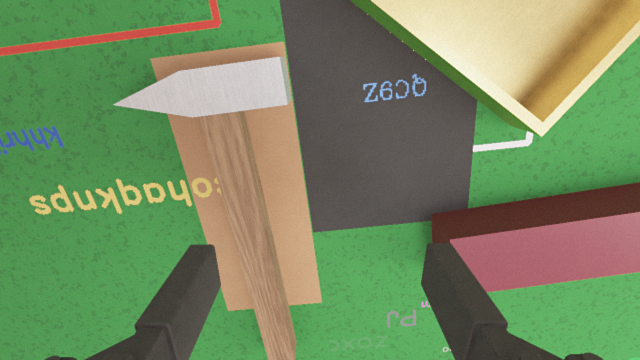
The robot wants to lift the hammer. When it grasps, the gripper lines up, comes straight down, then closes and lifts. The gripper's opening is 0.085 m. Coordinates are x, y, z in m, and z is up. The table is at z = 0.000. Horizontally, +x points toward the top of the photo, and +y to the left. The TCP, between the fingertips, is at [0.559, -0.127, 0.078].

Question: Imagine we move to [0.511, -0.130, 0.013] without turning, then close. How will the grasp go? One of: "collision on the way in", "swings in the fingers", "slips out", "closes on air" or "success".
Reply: collision on the way in

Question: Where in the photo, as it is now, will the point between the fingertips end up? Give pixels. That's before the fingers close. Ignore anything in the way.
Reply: [324, 261]

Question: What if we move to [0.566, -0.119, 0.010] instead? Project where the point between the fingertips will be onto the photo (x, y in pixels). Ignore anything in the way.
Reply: [307, 185]

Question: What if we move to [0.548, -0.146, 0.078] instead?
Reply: [363, 287]

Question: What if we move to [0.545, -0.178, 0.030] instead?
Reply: [406, 232]

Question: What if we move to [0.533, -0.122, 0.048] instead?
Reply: [311, 268]

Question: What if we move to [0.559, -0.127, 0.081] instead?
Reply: [320, 269]

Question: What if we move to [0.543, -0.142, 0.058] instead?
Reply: [350, 264]

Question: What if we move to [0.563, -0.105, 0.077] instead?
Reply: [266, 256]
